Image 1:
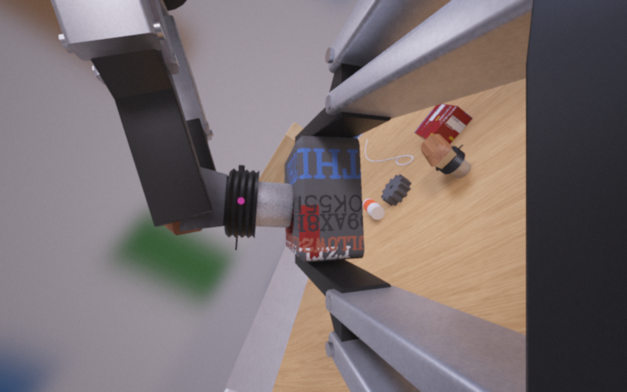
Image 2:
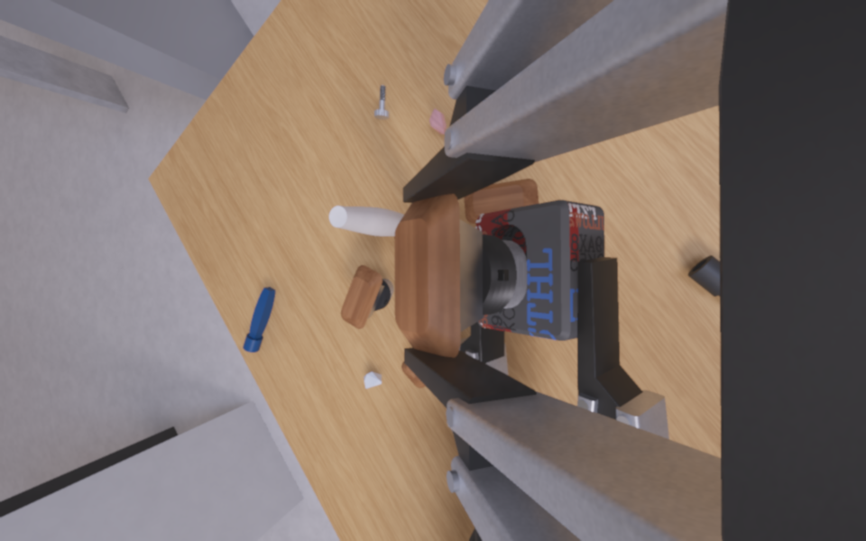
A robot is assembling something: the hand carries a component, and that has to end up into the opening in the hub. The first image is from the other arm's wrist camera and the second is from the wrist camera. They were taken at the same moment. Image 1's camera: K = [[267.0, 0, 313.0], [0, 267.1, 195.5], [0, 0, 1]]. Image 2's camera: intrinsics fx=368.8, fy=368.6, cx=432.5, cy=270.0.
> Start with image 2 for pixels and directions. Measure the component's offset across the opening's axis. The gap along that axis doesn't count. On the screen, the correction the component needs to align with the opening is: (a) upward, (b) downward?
(a) upward
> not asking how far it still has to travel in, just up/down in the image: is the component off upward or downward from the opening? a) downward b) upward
a
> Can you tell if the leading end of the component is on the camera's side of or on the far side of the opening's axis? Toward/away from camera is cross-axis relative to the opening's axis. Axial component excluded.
camera's side
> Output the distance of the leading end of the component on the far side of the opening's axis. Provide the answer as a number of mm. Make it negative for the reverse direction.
-2.6
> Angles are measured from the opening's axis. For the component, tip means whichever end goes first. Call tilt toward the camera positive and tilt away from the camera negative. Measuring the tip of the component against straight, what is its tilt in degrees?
-5°
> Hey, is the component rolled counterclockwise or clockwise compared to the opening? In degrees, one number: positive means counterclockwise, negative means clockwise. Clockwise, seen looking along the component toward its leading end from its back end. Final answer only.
0
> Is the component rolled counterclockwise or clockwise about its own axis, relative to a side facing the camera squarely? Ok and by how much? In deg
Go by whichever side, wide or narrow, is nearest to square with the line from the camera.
clockwise, 1 degree
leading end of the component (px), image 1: [288, 206]
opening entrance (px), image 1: [289, 211]
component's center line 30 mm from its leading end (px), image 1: [224, 202]
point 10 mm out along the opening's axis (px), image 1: [269, 212]
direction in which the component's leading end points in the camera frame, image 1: [0.98, 0.07, 0.20]
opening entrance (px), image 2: [505, 259]
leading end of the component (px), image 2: [508, 274]
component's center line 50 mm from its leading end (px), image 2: [416, 275]
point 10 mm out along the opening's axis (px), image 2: [488, 258]
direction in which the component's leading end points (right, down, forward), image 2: [0.76, 0.00, 0.64]
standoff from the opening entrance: 0.9 mm
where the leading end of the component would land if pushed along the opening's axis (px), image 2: [509, 274]
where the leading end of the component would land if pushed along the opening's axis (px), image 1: [290, 206]
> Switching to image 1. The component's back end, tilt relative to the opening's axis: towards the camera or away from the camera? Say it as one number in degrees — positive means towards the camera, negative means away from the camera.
0
